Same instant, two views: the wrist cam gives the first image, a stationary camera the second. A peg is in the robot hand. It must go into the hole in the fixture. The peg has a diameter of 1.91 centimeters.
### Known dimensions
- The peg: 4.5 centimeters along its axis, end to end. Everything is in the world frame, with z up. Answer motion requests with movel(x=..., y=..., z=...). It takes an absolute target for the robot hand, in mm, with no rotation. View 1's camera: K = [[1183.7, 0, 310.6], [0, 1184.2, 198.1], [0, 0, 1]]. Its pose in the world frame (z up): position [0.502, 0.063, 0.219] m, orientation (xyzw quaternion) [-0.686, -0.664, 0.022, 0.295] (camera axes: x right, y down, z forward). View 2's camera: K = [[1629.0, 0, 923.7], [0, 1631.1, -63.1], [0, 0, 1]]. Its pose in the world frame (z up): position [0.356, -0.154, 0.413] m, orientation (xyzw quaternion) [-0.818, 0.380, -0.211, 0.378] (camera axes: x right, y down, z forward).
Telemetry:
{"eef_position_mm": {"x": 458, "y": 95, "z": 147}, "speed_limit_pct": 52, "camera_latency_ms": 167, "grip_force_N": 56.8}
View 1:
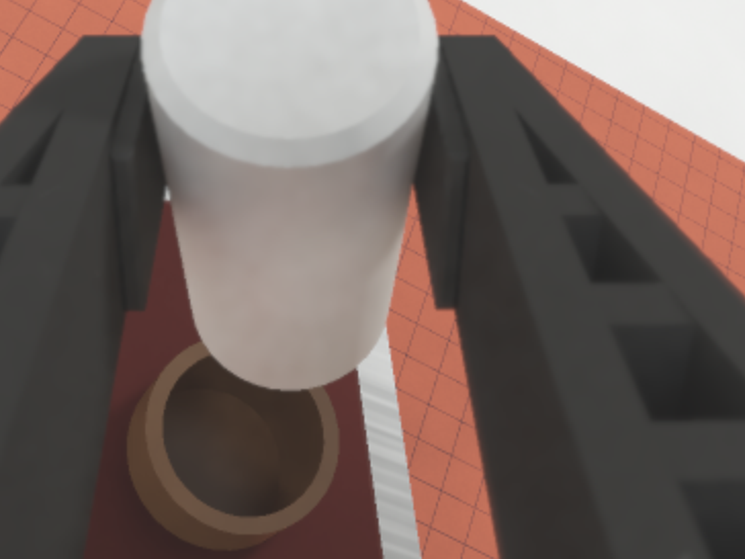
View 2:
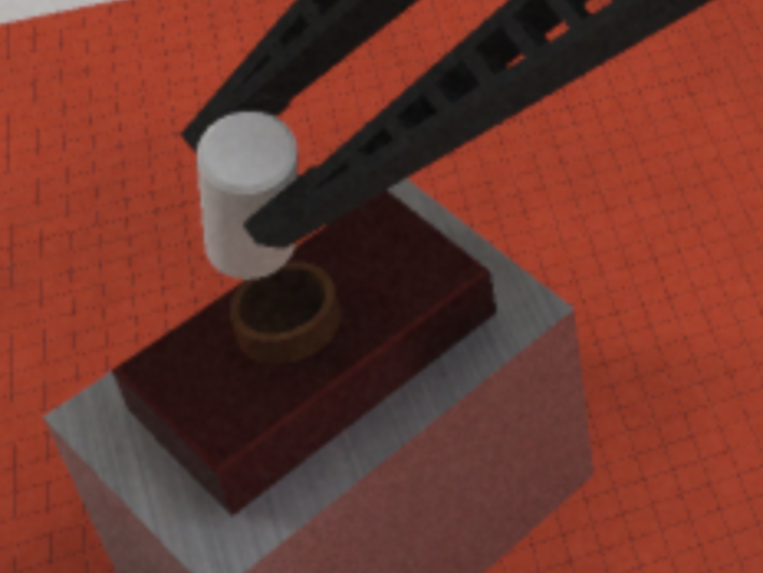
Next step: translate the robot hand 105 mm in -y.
movel(x=458, y=-10, z=147)
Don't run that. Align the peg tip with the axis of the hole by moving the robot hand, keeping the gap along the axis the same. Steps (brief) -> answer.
Now at {"x": 458, "y": 95, "z": 147}
Move by {"x": 5, "y": 5, "z": 0}
x: 458 + 5 = 463
y: 95 + 5 = 100
z: 147 + 0 = 147
Final answer: movel(x=463, y=100, z=147)
